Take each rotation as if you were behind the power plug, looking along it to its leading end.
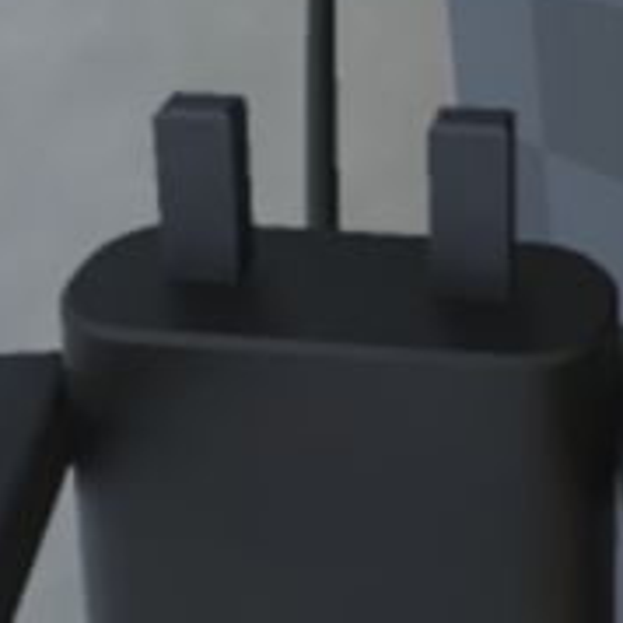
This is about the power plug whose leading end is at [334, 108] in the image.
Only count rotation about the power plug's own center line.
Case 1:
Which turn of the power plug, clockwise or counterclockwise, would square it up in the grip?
Clockwise
